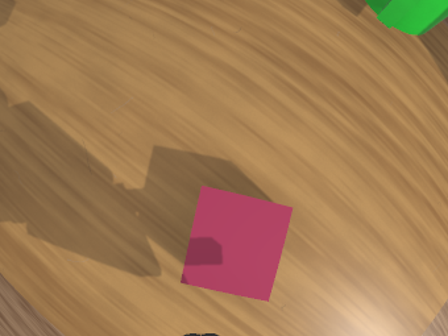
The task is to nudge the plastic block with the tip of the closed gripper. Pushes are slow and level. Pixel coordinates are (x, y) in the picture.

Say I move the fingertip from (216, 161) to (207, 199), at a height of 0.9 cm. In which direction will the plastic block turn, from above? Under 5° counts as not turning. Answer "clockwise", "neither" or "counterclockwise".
counterclockwise
